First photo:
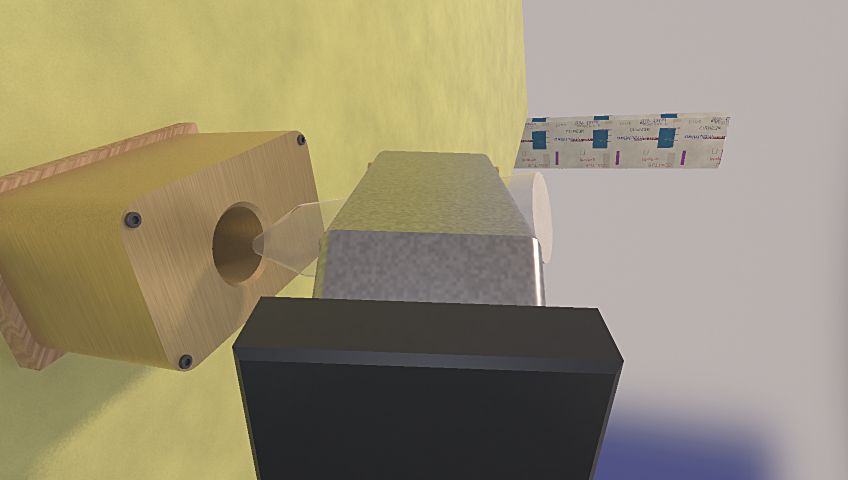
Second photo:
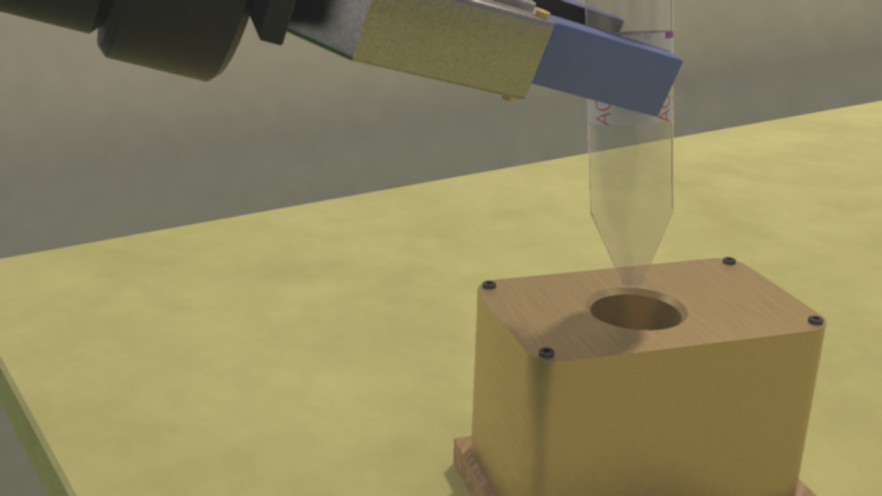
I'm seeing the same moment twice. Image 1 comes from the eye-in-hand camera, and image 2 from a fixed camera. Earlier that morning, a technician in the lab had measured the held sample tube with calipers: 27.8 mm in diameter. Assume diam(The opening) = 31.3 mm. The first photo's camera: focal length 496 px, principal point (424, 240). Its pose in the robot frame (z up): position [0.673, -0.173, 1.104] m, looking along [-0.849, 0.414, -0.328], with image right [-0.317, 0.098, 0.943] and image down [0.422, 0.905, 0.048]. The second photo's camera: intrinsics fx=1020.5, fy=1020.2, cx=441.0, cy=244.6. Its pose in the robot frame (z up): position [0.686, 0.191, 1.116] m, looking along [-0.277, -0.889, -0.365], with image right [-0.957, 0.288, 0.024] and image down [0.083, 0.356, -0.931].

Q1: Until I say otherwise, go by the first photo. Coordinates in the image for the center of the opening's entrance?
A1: (243, 244)
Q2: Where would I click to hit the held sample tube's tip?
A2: (258, 245)
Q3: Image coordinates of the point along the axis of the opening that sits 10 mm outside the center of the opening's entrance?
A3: (264, 245)
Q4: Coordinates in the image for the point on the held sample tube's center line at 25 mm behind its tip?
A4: (309, 240)
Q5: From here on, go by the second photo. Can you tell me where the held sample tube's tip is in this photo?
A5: (632, 283)
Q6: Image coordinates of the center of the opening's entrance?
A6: (636, 307)
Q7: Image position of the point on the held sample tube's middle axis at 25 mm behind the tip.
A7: (631, 212)
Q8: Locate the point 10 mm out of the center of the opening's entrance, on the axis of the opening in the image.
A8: (638, 281)
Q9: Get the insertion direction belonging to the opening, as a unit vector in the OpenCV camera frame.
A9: [-0.02, 0.93, 0.37]
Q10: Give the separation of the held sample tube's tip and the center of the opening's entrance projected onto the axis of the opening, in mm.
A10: 8.9
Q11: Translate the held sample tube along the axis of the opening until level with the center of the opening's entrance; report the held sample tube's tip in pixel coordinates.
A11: (629, 307)
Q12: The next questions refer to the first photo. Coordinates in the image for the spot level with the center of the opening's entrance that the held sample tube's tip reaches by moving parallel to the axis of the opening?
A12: (240, 244)
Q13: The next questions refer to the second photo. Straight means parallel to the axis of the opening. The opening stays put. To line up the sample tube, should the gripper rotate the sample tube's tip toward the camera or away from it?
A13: Rotate the tip 7° away from the camera.
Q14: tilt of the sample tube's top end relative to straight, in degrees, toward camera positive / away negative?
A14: -7°
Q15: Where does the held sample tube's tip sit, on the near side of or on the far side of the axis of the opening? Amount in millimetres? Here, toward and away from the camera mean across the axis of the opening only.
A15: 0.0 mm
